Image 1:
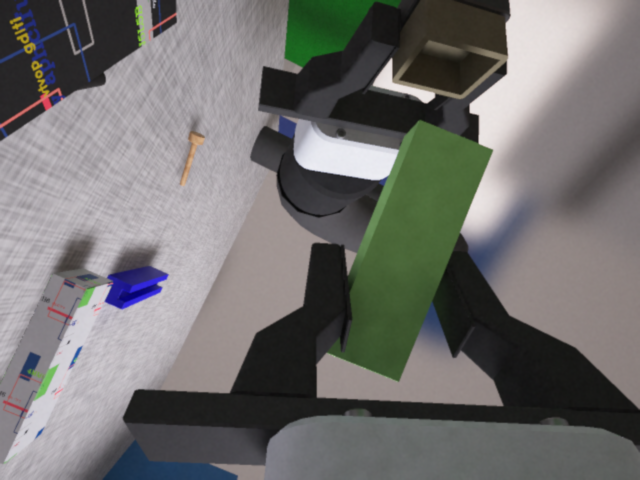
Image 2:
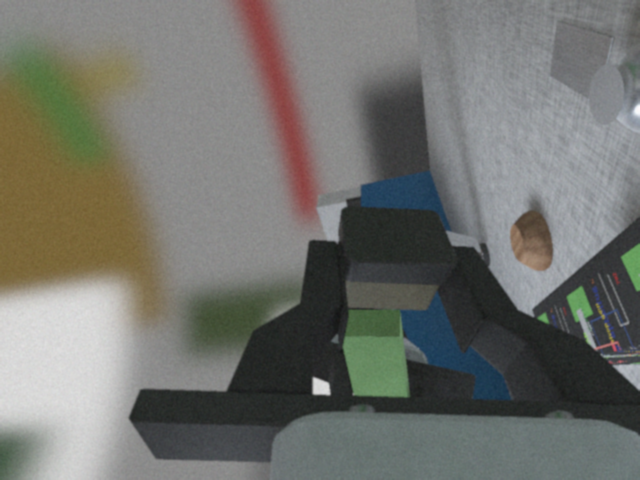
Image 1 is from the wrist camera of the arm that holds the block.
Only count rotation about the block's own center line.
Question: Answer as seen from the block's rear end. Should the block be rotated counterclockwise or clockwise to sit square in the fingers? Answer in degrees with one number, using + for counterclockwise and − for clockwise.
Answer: -2

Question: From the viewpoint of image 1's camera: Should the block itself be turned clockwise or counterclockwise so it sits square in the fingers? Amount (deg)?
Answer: 2 degrees clockwise
